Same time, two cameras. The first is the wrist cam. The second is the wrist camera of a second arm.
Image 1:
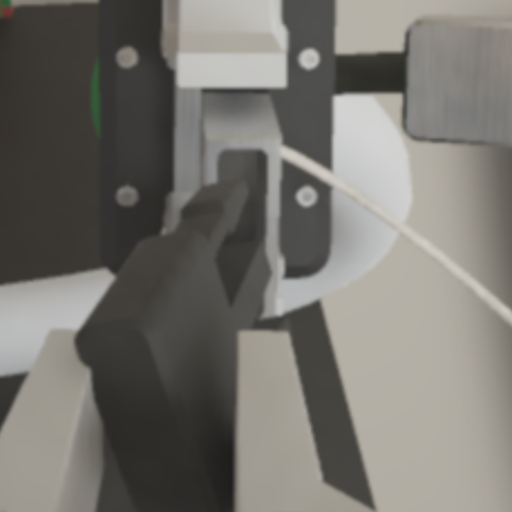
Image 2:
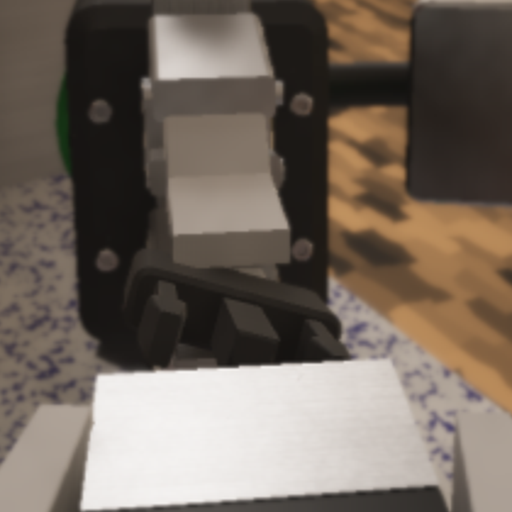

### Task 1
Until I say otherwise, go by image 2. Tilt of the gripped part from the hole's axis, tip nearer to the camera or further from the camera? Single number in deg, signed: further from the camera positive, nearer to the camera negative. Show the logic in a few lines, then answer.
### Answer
Tip at (251, 361)
30 mm back along its center line: (232, 317)
If it were straight, that would be at (238, 266)
The difference has a component of 46.1 px further from the camera
At about 6.02 px/mm, that's 46.1 / 6.02 = 7.7 mm
Its rear end leans asin(7.7 / 30) = 15° that way, so its tip points nearer to the camera
Answer: -15
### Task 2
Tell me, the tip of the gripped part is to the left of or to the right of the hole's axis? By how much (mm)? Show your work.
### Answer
Tip at (251, 361), hole at (246, 411)
Gap along the axis ≈ 11.7 mm
Pushed straight in, it lands at (258, 409)
Its miss has a component of 12.0 px to the right
Scale that way ≈ 8.61 px/mm
Offset = 12.0 / 8.61 = 1.4 mm
Answer: Right, 1.4 mm
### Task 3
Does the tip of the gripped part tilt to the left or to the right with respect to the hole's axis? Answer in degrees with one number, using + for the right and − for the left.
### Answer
4
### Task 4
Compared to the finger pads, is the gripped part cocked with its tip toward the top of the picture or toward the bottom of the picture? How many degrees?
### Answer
Up, 12°
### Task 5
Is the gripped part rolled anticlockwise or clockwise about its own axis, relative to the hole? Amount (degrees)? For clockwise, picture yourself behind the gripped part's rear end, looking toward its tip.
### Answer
Anticlockwise, 18°
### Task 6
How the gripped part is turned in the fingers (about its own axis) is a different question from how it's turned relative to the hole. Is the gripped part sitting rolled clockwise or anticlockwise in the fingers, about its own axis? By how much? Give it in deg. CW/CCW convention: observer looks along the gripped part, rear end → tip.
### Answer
Anticlockwise, 18°
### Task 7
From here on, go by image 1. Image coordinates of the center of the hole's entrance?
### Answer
(241, 236)
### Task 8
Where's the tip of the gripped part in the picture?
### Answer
(246, 258)
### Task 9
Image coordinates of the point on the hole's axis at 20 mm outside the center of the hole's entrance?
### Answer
(248, 292)
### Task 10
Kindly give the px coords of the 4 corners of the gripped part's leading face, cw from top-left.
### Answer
(200, 185), (243, 176), (292, 330), (249, 337)
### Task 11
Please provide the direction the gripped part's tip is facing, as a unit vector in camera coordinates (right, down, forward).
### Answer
[0.21, -0.27, 0.94]
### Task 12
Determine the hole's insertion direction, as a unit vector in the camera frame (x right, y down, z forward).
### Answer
[-0.06, -0.25, 0.97]
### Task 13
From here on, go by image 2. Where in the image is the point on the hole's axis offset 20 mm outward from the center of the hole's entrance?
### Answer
(237, 333)
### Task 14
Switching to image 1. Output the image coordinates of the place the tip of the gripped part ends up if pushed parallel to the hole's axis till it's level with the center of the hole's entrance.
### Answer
(242, 228)
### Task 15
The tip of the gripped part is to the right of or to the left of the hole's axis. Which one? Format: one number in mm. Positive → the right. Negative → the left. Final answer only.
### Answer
0.4
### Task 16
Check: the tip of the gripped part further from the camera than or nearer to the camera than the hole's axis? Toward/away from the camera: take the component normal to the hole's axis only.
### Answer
Nearer
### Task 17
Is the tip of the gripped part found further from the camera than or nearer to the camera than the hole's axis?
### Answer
Nearer
